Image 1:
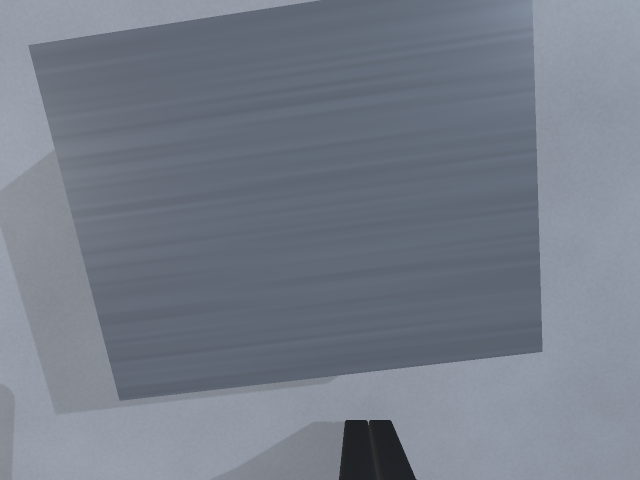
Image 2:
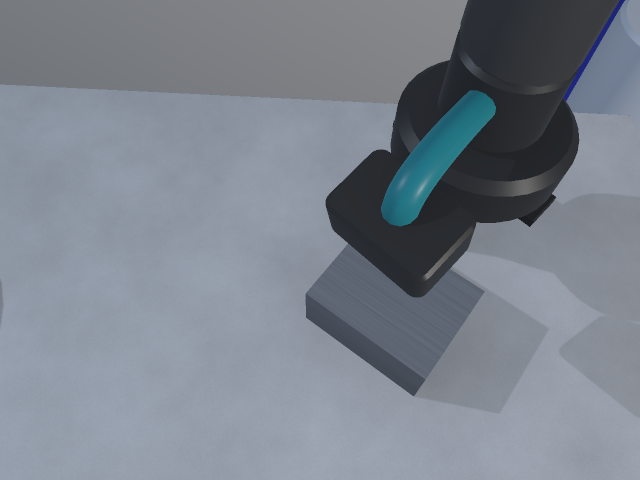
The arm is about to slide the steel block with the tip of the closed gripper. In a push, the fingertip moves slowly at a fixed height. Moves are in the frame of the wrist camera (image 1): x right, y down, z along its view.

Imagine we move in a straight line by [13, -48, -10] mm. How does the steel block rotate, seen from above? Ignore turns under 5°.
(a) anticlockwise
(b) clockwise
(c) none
a
